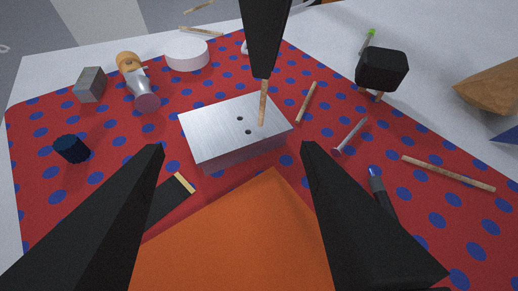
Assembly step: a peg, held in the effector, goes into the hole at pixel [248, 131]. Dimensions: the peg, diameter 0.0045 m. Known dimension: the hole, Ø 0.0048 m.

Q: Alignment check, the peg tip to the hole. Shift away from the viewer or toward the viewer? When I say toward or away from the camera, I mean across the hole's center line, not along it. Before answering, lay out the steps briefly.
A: Tip at [260, 125], hole at [248, 131]
Gap along the axis ≈ 6.2 mm
Pushed straight in, it lands at [260, 130]
Its miss has a component of 1.9 px away from the viewer
Scale that way ≈ 0.91 px/mm
Offset = 1.9 / 0.91 = 2.1 mm
Final answer: Toward

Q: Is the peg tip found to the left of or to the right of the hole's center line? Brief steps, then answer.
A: Tip at [260, 125], hole at [248, 131]
Gap along the axis ≈ 6.2 mm
Pushed straight in, it lands at [260, 130]
Its miss has a component of 11.8 px to the right
Scale that way ≈ 1.21 px/mm
Offset = 11.8 / 1.21 = 9.8 mm
Final answer: Right
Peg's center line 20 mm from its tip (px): [262, 107]
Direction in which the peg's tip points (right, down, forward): [-0.07, 0.57, 0.82]
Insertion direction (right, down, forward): [-0.03, 0.61, 0.80]
